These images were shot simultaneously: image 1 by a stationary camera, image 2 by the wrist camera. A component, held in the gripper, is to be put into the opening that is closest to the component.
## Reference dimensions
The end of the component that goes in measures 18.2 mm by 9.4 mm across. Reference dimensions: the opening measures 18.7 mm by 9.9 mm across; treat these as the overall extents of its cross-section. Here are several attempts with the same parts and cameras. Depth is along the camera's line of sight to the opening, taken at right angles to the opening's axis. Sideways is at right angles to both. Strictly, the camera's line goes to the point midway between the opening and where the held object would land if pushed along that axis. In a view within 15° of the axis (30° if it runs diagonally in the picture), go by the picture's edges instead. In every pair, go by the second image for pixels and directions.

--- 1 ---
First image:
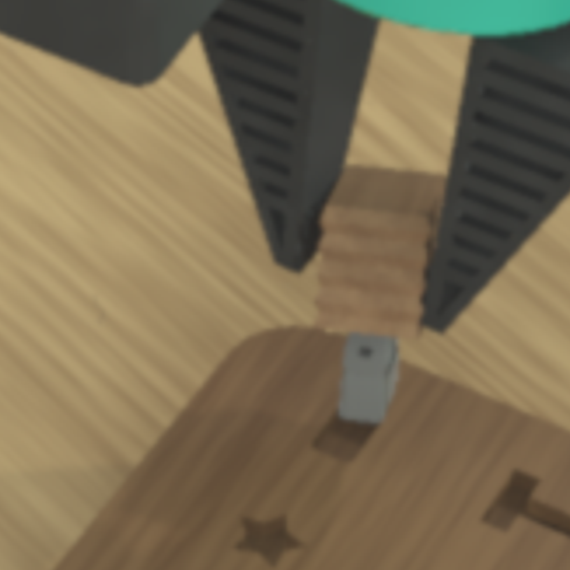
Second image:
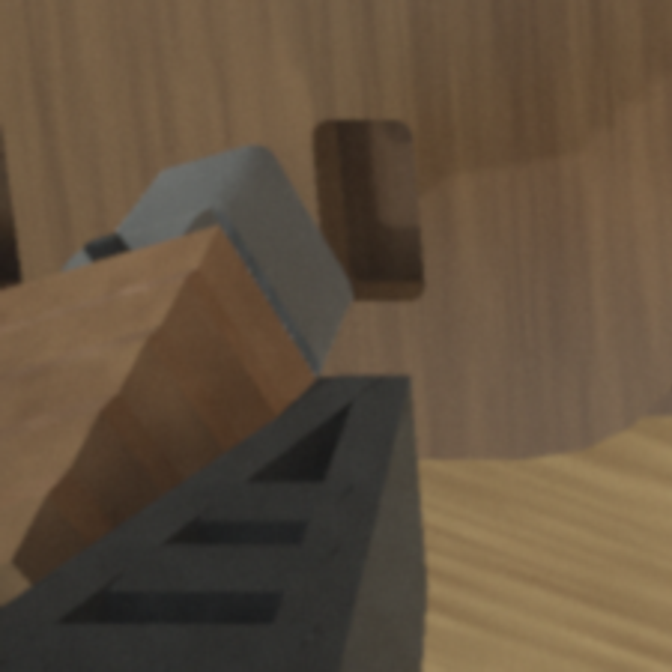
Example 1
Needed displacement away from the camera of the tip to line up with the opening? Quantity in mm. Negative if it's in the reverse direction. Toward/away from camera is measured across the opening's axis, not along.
-1.7

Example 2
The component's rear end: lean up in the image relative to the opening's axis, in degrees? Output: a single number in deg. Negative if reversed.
-18

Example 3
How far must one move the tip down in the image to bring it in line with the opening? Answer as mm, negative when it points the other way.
+3.8

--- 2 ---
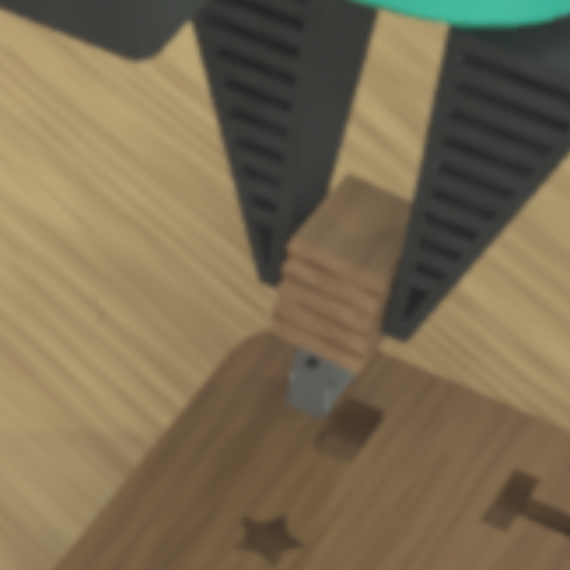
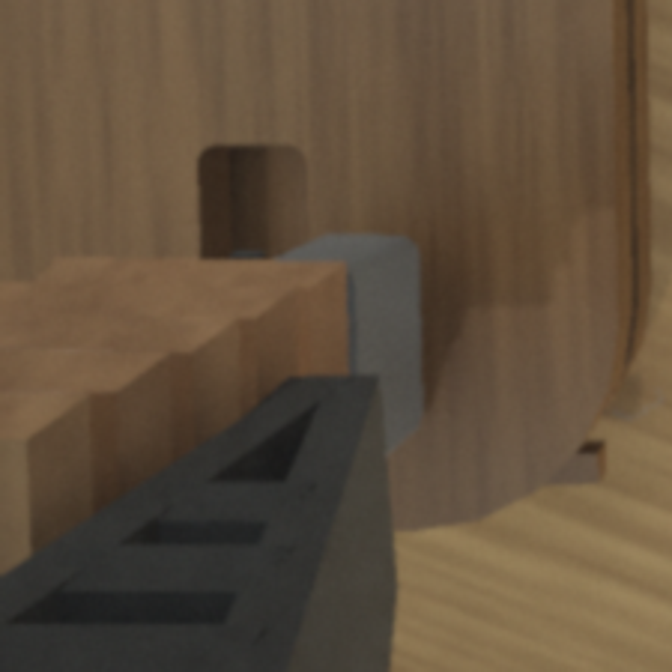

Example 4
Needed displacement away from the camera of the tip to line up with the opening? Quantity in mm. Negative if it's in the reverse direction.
+5.3

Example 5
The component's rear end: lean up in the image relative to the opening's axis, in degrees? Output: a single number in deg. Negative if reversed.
+2

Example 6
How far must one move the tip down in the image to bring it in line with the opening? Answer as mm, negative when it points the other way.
-12.0

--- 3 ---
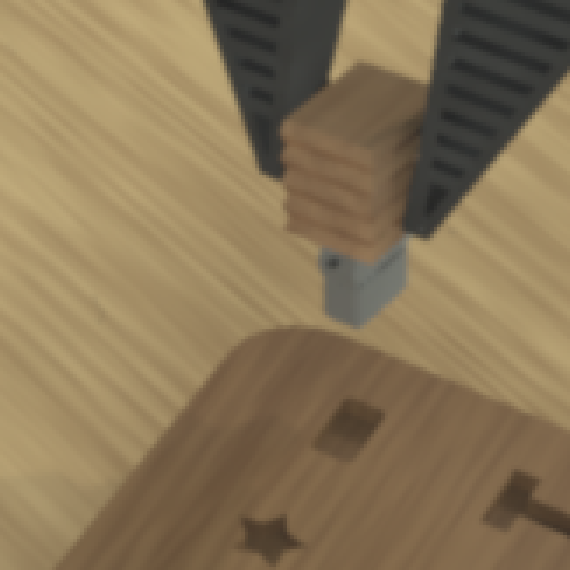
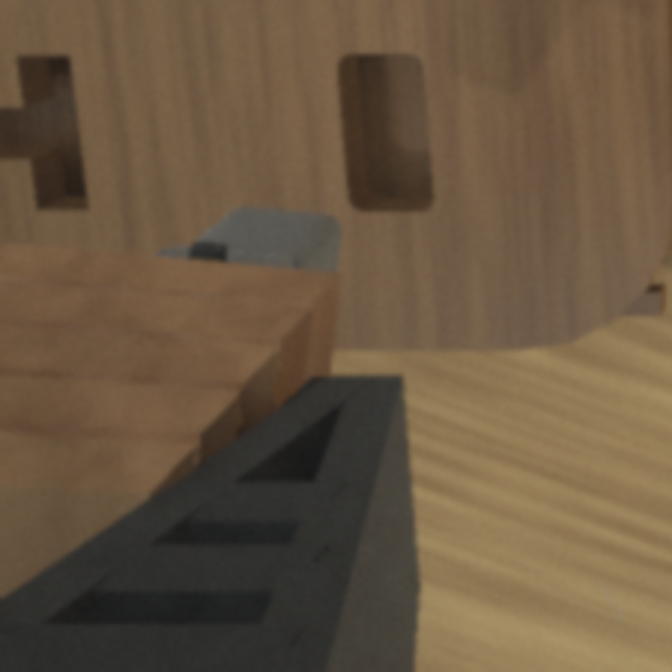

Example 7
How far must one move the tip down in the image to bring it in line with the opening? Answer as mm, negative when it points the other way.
-7.9

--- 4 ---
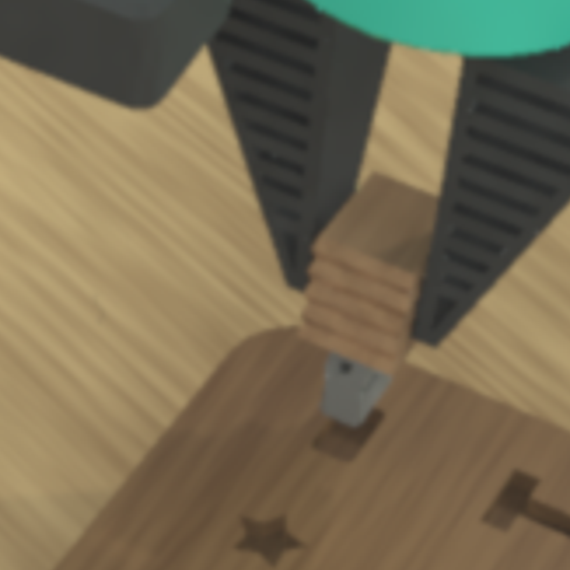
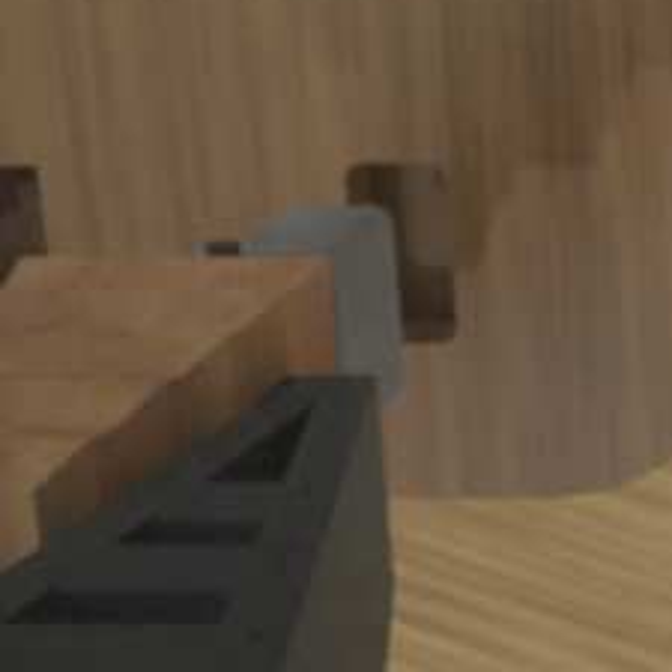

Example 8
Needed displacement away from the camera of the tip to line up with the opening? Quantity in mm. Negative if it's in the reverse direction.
0.0

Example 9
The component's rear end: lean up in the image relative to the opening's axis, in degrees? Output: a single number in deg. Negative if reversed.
0

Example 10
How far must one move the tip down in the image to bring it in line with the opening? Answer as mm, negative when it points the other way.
0.0

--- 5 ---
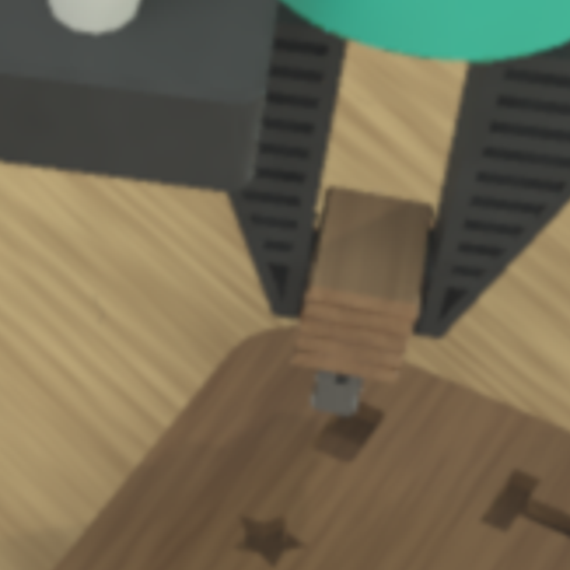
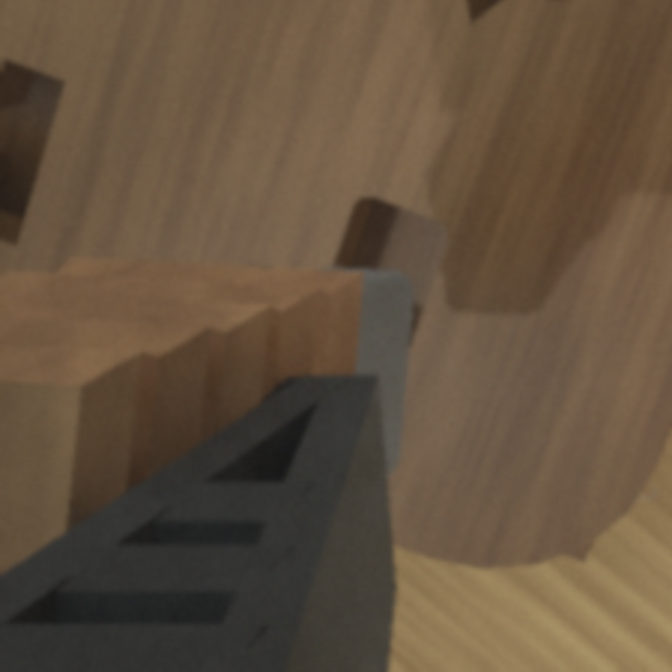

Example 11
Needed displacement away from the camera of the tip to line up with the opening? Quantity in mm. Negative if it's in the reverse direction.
+1.9

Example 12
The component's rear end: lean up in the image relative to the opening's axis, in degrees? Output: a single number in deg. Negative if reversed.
+11

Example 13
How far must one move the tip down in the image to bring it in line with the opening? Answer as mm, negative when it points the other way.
-4.2

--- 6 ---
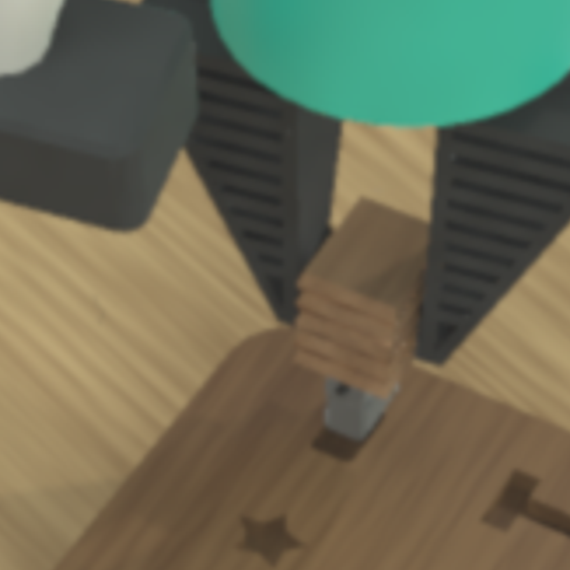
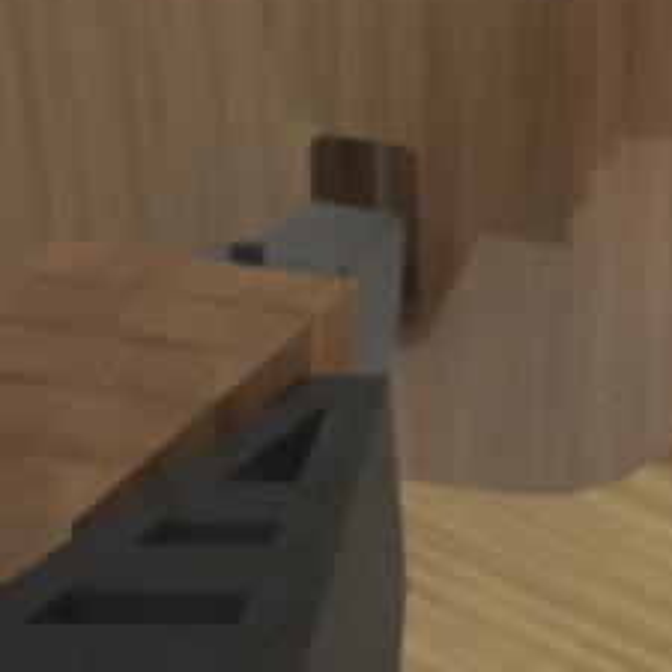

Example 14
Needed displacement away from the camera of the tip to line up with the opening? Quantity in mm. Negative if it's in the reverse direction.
-4.2

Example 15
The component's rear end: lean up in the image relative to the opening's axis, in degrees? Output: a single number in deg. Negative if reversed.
+3

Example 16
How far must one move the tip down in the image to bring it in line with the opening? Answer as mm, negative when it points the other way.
-3.3
